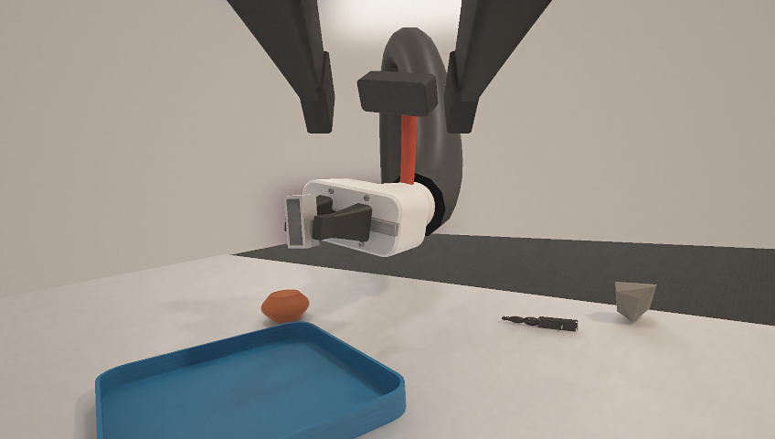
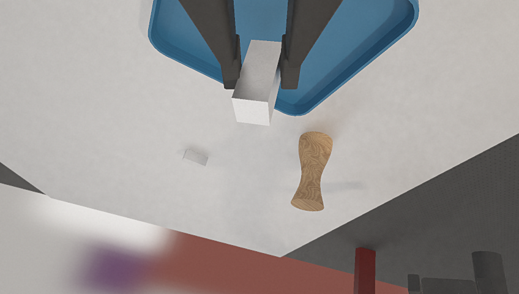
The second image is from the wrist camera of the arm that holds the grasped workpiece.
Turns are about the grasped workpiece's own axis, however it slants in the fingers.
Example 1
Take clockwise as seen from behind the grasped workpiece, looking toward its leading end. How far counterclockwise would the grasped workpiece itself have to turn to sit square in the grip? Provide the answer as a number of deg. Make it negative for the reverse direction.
12

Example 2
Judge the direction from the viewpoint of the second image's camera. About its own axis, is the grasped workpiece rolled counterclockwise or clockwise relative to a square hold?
Clockwise

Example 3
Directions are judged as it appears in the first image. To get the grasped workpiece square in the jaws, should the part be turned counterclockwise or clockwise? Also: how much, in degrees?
Clockwise, 12°

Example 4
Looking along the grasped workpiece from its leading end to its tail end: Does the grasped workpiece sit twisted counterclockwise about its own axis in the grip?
Yes

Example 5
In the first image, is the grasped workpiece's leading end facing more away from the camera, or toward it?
Toward
